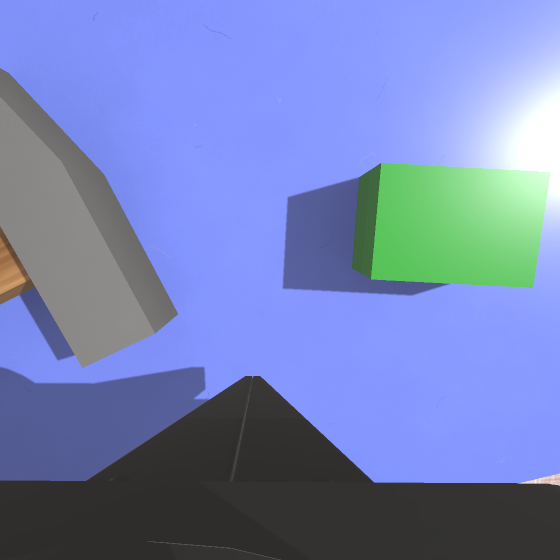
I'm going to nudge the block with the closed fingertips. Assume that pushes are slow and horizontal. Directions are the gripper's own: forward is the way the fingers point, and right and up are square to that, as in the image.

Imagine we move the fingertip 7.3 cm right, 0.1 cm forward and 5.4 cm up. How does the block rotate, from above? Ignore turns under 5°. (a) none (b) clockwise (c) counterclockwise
a

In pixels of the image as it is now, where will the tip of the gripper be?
(466, 238)

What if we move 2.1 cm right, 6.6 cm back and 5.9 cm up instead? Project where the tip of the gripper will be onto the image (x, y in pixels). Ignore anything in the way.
(350, 230)

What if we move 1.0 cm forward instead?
(255, 376)

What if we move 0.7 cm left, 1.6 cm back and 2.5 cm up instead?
(224, 334)

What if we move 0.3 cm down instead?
(253, 396)

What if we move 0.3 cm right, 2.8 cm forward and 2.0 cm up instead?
(264, 315)

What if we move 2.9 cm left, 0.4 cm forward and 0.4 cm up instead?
(175, 372)

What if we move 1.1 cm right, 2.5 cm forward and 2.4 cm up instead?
(283, 308)
